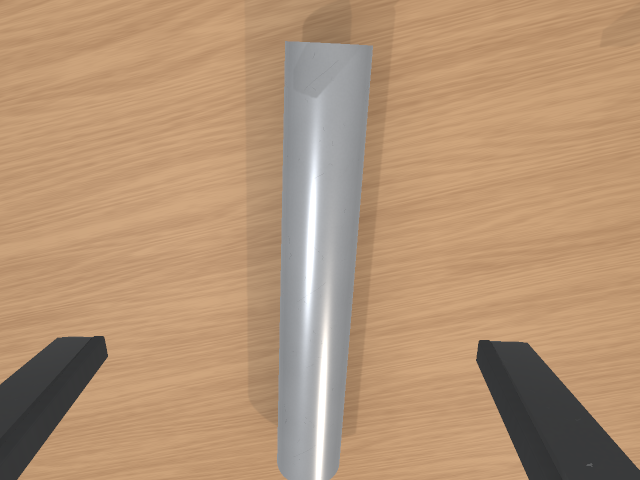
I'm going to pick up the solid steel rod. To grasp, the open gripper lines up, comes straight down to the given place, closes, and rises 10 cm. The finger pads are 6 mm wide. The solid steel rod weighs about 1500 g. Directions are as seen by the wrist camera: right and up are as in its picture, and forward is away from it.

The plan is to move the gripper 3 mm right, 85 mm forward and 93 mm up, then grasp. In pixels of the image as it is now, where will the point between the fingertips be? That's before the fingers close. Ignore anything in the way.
(310, 62)

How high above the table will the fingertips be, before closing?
16 mm

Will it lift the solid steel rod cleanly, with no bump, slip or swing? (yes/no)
no

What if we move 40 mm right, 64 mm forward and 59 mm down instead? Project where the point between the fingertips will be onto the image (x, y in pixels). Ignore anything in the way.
(414, 477)

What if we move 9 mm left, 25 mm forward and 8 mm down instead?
(263, 357)
